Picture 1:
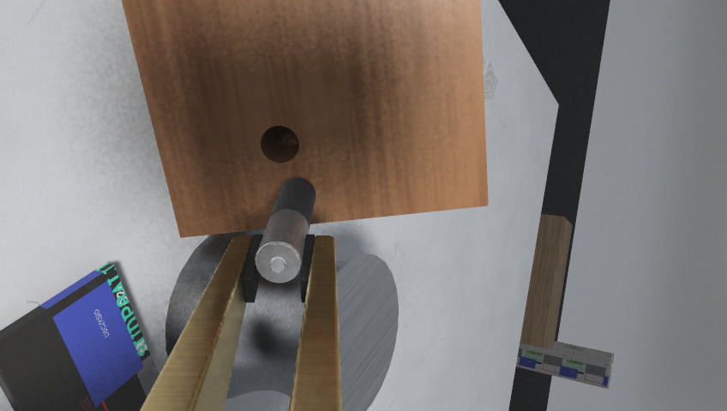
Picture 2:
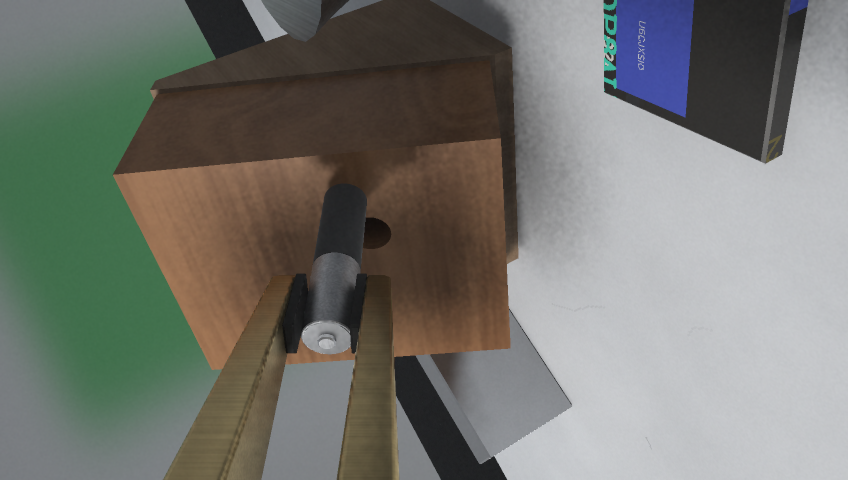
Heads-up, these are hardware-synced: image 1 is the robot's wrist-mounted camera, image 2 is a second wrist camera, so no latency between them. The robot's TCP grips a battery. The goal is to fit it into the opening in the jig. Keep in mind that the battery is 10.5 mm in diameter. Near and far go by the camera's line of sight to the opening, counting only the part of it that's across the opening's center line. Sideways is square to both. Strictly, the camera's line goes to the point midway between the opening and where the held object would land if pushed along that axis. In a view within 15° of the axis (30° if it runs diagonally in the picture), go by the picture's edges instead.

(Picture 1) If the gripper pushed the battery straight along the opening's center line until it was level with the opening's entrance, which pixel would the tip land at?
(299, 190)
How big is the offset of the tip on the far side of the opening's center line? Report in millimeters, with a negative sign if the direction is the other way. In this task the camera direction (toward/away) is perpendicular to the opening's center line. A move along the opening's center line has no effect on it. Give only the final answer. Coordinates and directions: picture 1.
11.2
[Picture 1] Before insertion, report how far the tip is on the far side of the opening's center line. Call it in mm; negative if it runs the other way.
11.2
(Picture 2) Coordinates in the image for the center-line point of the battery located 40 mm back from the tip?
(329, 323)
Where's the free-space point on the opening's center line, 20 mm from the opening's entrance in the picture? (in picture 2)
(365, 288)
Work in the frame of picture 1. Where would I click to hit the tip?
(297, 194)
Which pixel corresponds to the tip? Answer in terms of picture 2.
(345, 199)
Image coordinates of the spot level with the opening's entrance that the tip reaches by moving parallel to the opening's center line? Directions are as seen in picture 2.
(346, 191)
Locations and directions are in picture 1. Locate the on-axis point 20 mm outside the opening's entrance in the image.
(269, 165)
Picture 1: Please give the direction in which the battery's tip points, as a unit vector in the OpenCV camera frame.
[0.00, -0.37, 0.93]
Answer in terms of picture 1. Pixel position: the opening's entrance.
(279, 144)
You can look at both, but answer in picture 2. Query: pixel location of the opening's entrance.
(370, 233)
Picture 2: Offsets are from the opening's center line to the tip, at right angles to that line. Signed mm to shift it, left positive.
-7.0 mm
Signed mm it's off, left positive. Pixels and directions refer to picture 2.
7.0 mm
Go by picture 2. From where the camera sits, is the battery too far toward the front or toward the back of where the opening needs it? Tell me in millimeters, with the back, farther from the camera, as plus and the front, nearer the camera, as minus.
-13.2 mm
